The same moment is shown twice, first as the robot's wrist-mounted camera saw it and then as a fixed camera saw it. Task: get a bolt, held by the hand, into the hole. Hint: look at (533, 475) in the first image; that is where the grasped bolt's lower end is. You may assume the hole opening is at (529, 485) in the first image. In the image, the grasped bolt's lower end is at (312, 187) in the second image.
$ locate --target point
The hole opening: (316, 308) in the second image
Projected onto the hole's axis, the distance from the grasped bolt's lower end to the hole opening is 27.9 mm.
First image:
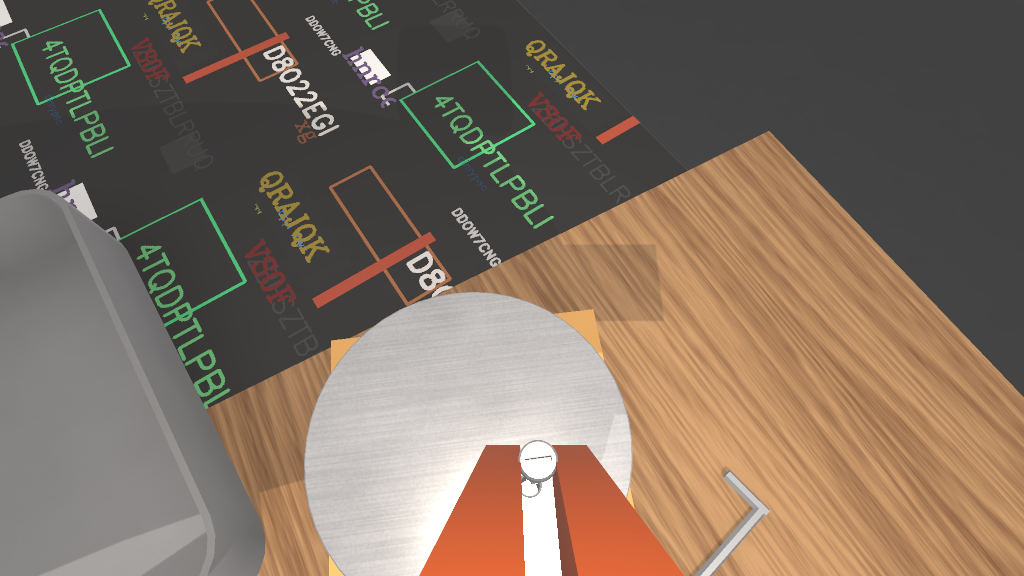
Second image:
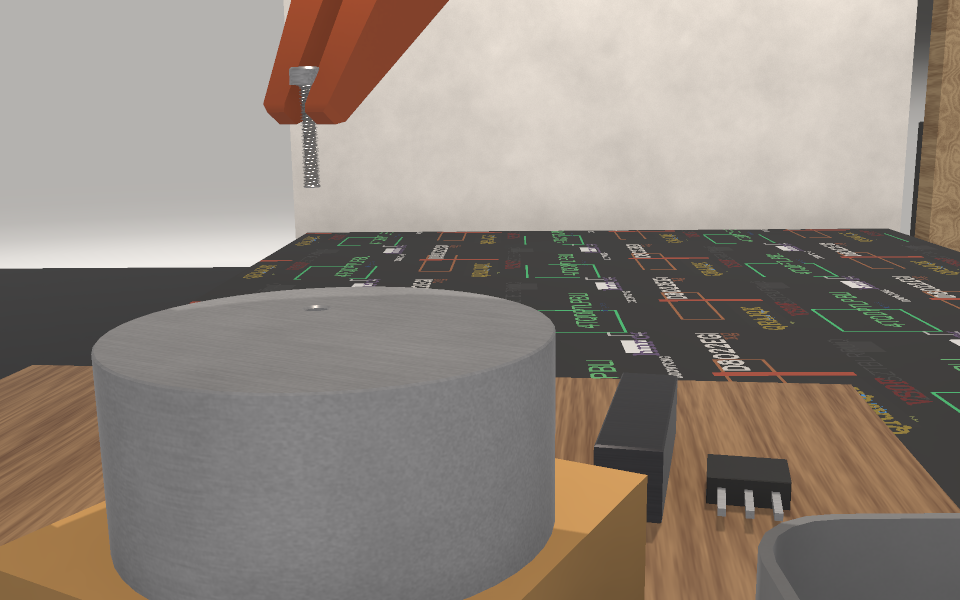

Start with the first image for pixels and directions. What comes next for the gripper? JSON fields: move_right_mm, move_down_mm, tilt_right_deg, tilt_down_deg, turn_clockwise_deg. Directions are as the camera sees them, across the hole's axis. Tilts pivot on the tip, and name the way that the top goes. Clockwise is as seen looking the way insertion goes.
{"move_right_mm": 0.0, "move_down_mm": -0.4, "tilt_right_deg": 0, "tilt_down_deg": 0, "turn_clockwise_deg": 0}

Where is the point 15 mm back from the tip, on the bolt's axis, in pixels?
(536, 467)

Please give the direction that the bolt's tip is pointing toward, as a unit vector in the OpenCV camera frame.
[0.00, 0.42, 0.91]

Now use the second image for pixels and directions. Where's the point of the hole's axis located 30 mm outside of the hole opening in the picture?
(310, 178)

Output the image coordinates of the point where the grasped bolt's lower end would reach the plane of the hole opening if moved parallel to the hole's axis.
(317, 307)

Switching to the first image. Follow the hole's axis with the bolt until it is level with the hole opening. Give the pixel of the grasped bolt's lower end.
(530, 486)
